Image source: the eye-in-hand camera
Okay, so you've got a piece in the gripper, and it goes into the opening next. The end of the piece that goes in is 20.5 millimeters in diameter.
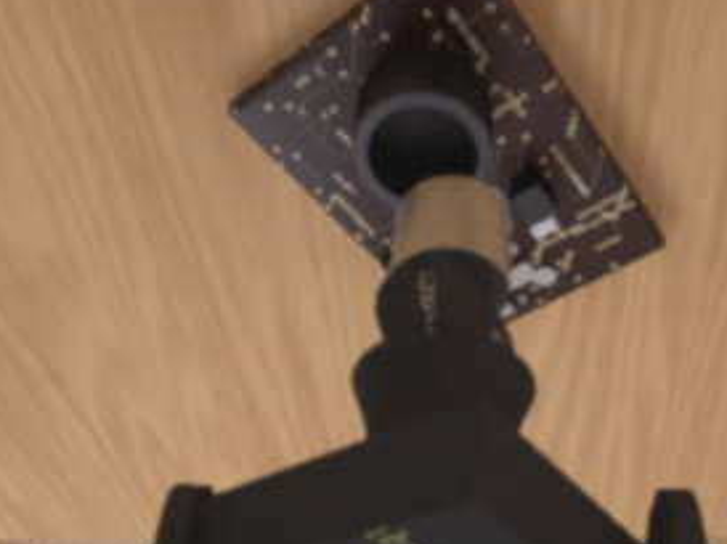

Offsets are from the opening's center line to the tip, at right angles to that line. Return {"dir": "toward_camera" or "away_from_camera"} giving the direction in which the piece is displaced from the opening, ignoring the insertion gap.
{"dir": "toward_camera"}
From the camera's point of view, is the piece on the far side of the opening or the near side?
The near side
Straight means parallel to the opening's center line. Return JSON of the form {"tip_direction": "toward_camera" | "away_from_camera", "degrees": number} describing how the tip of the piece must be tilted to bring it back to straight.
{"tip_direction": "away_from_camera", "degrees": 4}
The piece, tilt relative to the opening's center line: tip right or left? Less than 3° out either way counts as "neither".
neither
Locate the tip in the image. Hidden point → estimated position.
[454, 219]
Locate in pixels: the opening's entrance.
[422, 157]
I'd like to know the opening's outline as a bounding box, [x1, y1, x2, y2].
[366, 106, 478, 203]
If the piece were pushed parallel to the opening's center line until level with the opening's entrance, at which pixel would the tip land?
[456, 131]
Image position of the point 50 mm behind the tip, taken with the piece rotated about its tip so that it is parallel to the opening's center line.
[447, 445]
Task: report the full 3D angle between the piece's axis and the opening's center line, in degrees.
5°
